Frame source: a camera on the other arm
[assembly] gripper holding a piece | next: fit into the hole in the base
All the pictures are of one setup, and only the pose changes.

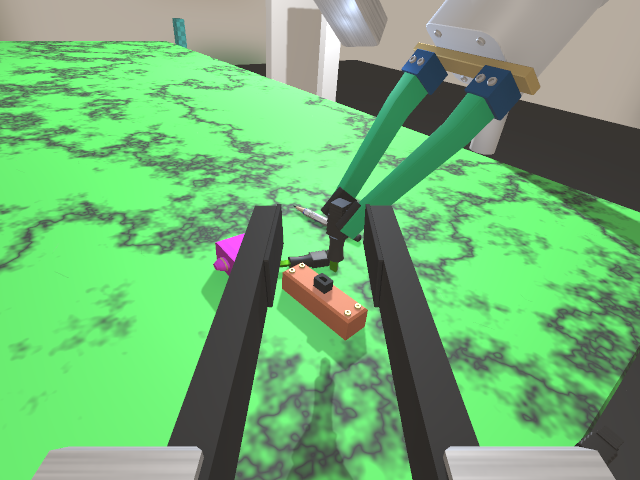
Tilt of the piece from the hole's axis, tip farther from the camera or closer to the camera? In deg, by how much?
0°
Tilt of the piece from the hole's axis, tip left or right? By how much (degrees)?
right, 1°
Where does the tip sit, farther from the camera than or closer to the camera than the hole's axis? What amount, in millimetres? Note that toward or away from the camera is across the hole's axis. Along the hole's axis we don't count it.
farther, 1 mm
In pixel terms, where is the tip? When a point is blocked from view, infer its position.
(333, 270)
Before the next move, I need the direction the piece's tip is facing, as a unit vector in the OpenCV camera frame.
[-0.07, 0.83, 0.55]
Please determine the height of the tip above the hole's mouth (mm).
8 mm

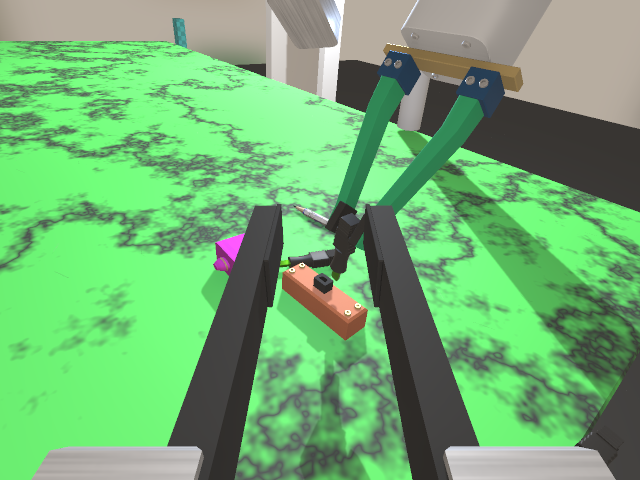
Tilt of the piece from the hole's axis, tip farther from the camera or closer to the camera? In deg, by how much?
farther, 8°
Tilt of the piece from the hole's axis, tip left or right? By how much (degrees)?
left, 6°
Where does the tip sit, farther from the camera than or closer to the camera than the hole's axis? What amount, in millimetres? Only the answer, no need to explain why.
closer, 2 mm
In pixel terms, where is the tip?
(335, 278)
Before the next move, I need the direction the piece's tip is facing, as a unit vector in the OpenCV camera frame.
[-0.16, 0.74, 0.66]
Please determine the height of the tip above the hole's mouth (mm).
3 mm

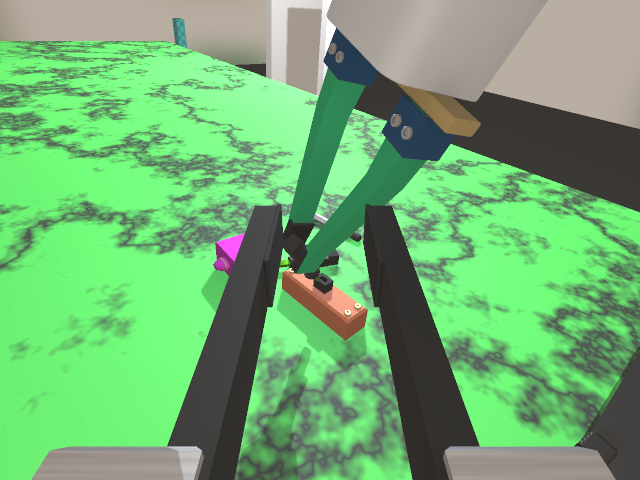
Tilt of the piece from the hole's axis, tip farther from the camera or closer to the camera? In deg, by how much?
farther, 29°
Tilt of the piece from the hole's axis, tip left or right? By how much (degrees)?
right, 17°
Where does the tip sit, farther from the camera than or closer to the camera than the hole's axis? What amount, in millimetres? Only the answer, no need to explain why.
closer, 2 mm
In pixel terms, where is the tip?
(316, 278)
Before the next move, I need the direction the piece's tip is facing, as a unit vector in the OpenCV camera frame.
[0.25, 0.47, 0.85]
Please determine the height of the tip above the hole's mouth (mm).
2 mm

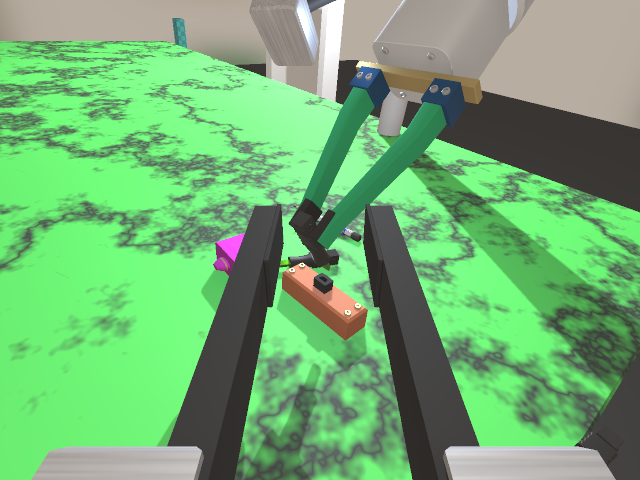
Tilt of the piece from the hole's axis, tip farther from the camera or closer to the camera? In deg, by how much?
farther, 20°
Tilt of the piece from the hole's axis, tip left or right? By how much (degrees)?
right, 20°
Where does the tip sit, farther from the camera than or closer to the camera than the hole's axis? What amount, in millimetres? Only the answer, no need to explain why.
closer, 1 mm
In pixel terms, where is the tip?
(327, 268)
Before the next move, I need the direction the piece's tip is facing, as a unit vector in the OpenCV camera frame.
[0.30, 0.60, 0.74]
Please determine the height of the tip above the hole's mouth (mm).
11 mm

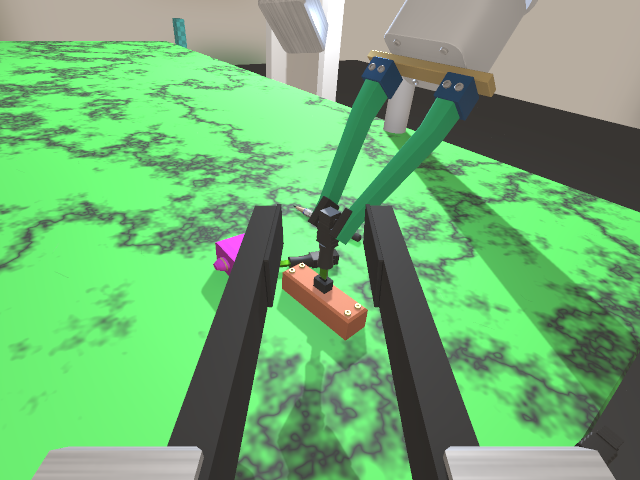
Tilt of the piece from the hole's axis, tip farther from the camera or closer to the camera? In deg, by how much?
0°
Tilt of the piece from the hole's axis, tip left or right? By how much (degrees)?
0°
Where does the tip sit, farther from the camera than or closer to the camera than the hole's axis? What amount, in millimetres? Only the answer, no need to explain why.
0 mm
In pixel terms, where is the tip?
(323, 277)
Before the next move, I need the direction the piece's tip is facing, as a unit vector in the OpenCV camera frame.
[-0.08, 0.83, 0.55]
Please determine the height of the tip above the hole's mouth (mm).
1 mm

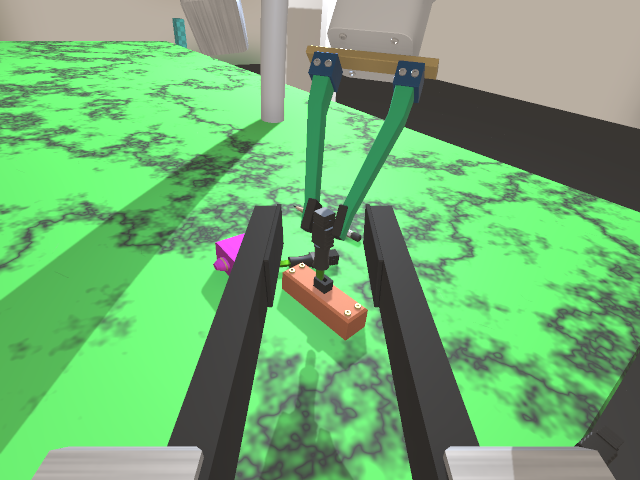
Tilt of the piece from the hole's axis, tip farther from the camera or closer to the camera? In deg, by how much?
farther, 1°
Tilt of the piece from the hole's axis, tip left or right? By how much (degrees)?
right, 1°
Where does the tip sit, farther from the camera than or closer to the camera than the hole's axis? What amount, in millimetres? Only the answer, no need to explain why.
closer, 3 mm
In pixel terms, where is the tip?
(320, 278)
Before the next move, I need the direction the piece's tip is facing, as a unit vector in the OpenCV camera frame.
[-0.06, 0.83, 0.56]
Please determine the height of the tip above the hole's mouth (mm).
3 mm

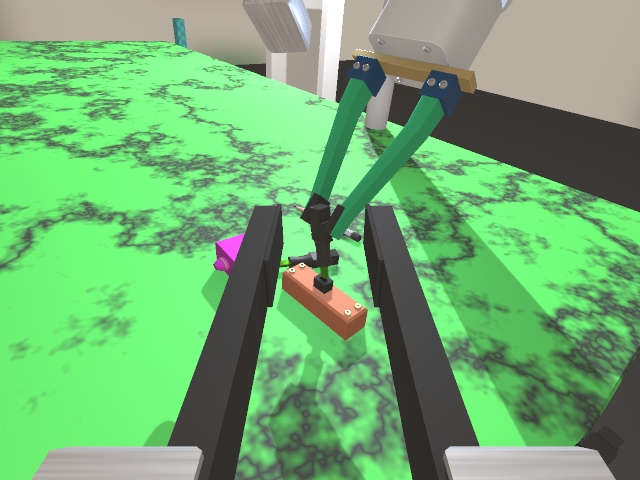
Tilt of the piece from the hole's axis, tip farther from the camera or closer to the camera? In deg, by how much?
closer, 8°
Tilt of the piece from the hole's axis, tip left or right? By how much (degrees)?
right, 9°
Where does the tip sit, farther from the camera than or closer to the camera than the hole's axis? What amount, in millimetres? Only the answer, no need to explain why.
farther, 1 mm
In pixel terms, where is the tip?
(325, 277)
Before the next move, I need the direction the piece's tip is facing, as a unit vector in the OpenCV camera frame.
[0.07, 0.90, 0.42]
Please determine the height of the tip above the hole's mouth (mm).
1 mm

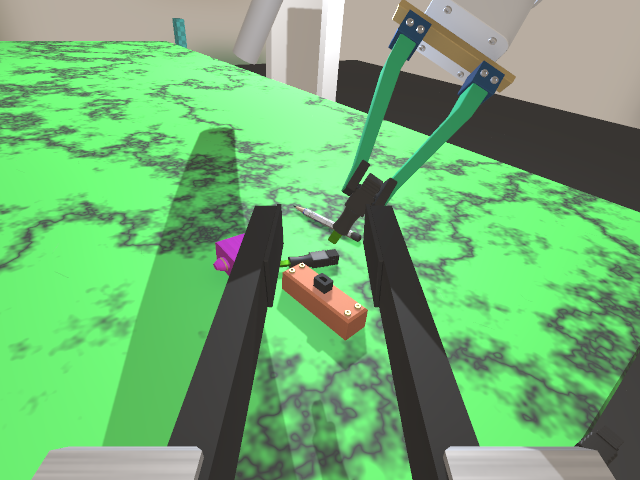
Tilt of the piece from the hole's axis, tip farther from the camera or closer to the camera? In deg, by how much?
farther, 2°
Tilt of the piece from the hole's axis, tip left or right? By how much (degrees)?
left, 24°
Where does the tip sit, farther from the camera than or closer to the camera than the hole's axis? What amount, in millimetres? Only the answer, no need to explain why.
farther, 4 mm
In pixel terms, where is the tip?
(331, 241)
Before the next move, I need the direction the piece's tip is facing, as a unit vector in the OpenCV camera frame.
[-0.48, 0.70, 0.53]
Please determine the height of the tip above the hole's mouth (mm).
30 mm
